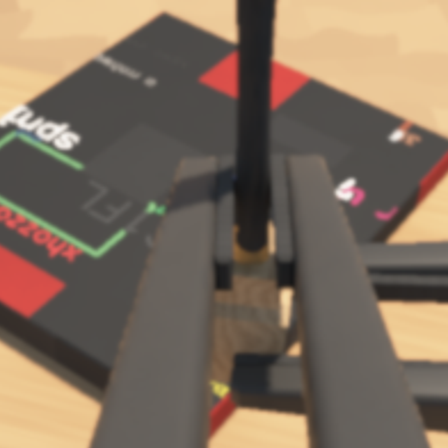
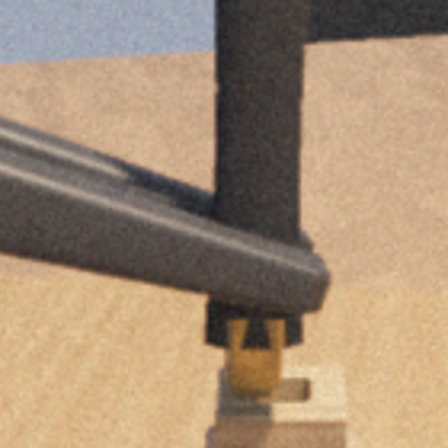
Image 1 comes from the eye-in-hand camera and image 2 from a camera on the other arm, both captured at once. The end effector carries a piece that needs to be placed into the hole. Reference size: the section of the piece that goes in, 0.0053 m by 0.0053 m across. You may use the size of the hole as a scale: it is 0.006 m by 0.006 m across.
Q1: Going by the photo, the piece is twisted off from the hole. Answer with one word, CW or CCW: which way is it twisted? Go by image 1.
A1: CCW
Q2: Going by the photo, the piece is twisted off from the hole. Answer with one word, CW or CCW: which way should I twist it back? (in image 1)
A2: CW
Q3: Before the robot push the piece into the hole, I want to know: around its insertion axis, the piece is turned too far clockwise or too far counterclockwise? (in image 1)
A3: Too far counterclockwise
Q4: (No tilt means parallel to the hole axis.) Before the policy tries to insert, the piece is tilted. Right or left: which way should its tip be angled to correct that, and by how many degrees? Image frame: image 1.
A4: Left, 4 degrees
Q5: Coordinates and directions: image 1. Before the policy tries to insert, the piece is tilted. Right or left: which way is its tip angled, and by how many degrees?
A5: Right, 4 degrees
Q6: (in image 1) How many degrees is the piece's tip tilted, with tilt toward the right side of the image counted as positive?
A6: 4°
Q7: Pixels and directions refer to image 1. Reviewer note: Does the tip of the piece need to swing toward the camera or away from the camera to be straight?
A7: The tip needs to swing 2° away from the camera.
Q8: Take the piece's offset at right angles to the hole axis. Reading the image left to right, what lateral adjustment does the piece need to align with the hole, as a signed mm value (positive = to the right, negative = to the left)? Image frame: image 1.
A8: -1.2 mm
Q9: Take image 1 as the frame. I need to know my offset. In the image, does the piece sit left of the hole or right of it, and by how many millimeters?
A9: Right of it, 1.2 mm
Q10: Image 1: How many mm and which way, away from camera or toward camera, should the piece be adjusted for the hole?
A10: 2.8 mm away from the camera.
